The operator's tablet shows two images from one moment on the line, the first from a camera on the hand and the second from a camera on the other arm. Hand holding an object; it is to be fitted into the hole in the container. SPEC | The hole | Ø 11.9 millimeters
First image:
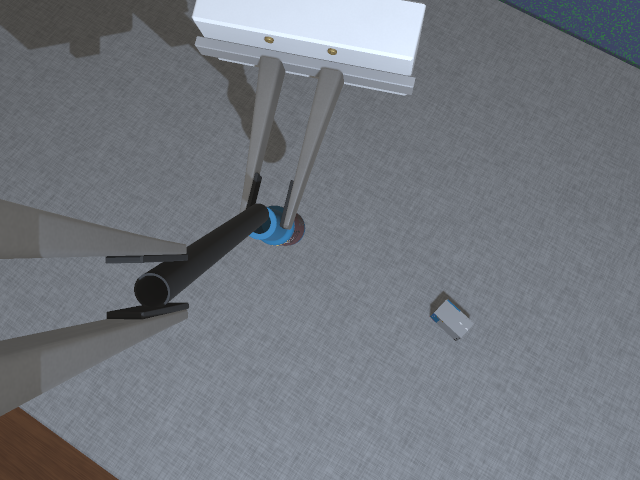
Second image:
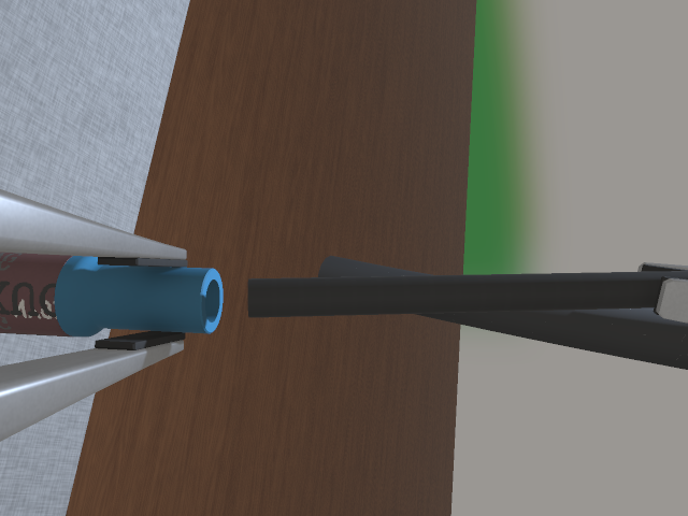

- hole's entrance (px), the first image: [259, 222]
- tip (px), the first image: [258, 213]
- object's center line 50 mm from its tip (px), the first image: [230, 234]
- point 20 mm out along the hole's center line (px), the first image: [249, 220]
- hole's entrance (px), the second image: [212, 301]
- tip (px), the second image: [248, 298]
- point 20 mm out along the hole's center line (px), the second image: [284, 304]
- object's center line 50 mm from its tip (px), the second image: [433, 294]
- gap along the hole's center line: 11 mm
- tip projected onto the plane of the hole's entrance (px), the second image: [207, 296]
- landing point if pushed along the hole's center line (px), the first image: [264, 215]

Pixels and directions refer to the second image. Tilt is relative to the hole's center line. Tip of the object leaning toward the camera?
Yes

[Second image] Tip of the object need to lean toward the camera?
No

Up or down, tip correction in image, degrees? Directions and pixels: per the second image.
Up 4°

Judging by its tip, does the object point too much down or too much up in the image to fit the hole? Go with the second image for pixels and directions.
down

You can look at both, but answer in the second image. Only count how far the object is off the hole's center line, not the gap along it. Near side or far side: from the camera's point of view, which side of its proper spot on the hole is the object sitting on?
Near side

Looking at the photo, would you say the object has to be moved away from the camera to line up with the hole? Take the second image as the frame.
Yes

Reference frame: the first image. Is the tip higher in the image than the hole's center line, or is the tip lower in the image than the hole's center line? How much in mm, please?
higher, 4 mm
